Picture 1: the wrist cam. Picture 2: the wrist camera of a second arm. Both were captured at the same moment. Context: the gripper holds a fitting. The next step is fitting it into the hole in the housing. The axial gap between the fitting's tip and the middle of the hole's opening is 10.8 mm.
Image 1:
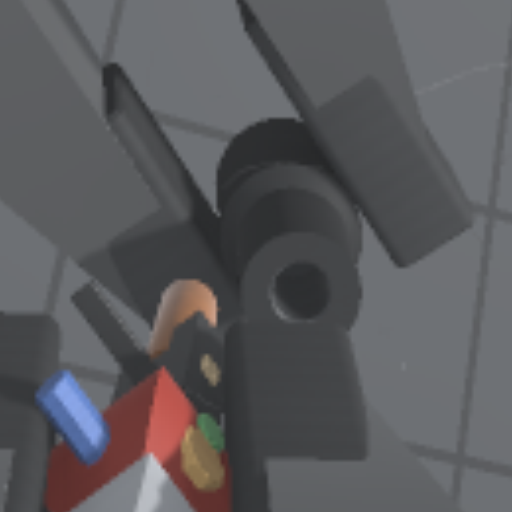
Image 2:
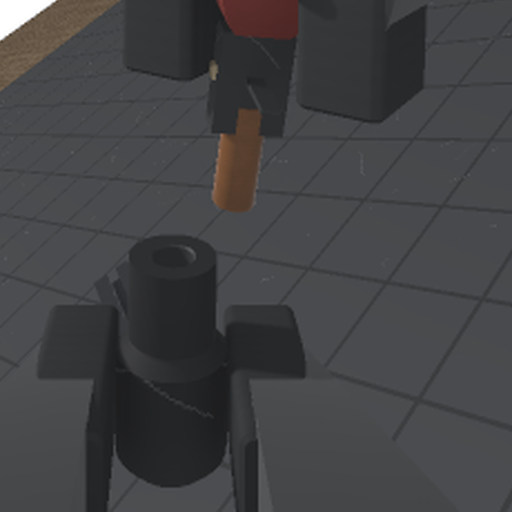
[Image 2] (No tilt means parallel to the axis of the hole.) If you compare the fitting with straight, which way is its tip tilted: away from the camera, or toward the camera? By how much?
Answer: Away from the camera, 4 degrees
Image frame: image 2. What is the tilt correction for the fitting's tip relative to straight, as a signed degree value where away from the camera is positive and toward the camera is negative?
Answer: -4°
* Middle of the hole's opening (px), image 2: (172, 255)
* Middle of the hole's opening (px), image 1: (301, 292)
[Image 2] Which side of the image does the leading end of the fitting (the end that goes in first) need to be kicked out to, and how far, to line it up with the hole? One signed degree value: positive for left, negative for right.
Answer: -6°
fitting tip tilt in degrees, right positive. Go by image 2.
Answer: -6
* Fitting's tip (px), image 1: (189, 306)
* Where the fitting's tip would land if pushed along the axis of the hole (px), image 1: (187, 248)
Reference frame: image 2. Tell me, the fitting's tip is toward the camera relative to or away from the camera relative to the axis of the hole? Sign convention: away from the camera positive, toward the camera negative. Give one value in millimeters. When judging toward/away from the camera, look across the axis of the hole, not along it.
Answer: -8.3
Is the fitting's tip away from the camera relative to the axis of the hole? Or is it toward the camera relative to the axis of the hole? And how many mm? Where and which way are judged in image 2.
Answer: 8.3 mm toward
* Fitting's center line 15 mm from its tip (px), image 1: (166, 403)
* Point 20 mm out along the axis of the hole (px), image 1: (324, 415)
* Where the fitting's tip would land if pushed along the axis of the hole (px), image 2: (231, 295)
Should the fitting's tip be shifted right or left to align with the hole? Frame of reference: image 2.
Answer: Left
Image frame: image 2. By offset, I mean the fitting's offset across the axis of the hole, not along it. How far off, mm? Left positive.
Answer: -6.8 mm
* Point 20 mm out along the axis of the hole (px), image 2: (174, 93)
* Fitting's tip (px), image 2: (233, 201)
